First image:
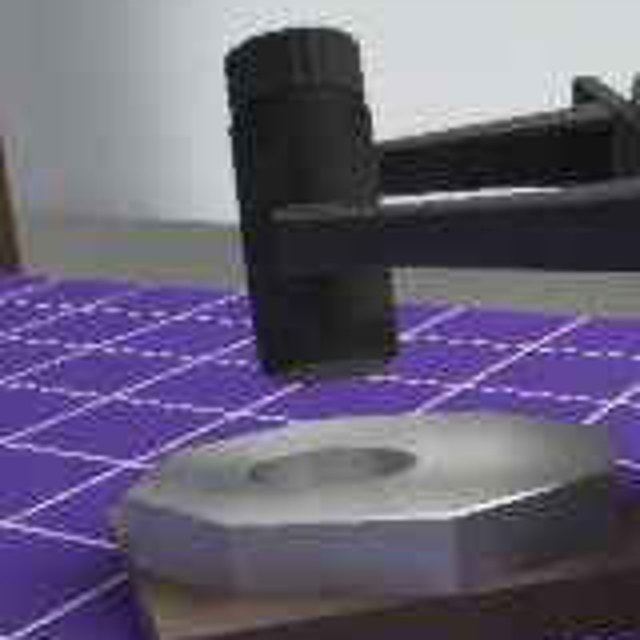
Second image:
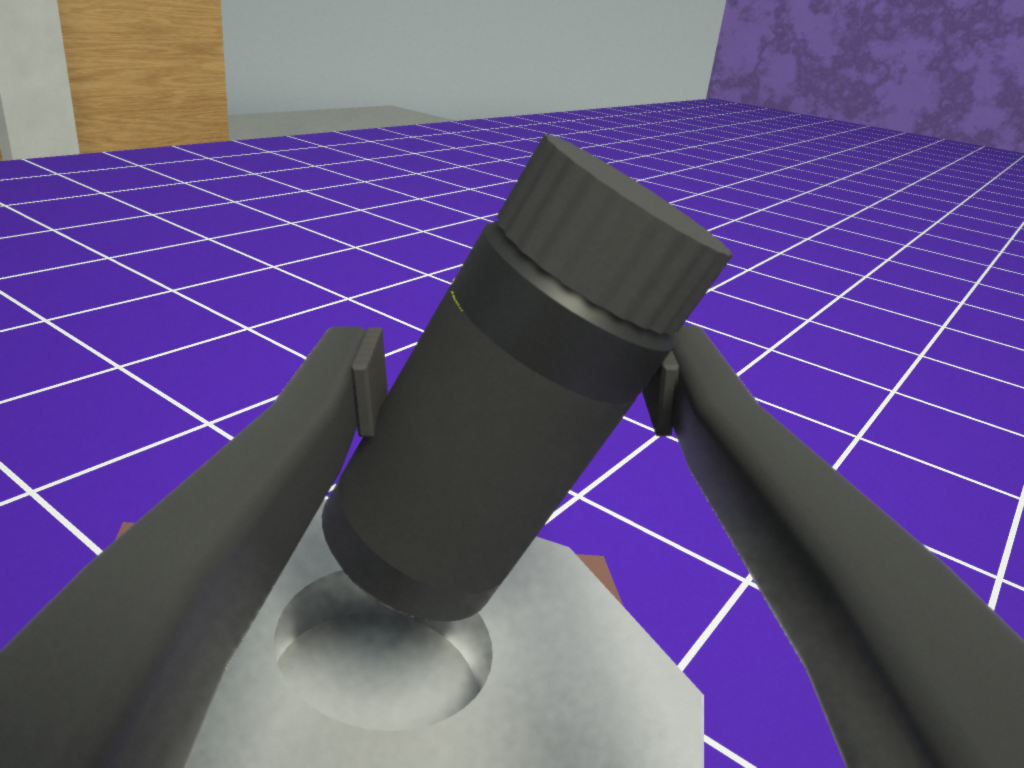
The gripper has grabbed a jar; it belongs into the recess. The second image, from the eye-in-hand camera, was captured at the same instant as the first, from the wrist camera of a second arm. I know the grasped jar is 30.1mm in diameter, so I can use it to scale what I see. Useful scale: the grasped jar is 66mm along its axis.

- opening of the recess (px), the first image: (331, 466)
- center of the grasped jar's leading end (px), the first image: (330, 372)
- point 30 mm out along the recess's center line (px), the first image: (319, 324)
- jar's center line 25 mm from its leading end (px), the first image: (316, 253)
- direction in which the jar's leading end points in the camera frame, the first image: [0.12, 0.99, 0.04]
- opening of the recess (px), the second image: (386, 638)
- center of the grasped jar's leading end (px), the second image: (404, 554)
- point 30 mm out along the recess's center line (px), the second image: (414, 497)
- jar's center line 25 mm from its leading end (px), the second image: (481, 436)
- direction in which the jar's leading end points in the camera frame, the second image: [-0.50, 0.78, 0.37]
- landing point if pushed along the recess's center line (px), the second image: (386, 645)
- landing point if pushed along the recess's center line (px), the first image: (338, 465)
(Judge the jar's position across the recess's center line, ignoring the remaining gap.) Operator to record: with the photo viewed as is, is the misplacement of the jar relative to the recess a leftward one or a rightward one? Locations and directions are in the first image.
Rightward
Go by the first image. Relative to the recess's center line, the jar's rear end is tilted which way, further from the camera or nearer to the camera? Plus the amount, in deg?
18 deg further
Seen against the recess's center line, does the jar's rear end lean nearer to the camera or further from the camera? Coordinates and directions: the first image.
further
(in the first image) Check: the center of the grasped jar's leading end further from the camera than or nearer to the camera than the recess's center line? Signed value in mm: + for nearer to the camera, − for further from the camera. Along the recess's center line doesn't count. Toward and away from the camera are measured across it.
-0.4
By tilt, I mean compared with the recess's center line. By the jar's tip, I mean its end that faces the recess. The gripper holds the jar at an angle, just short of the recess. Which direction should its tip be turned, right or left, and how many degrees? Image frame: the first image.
Left, 2 degrees
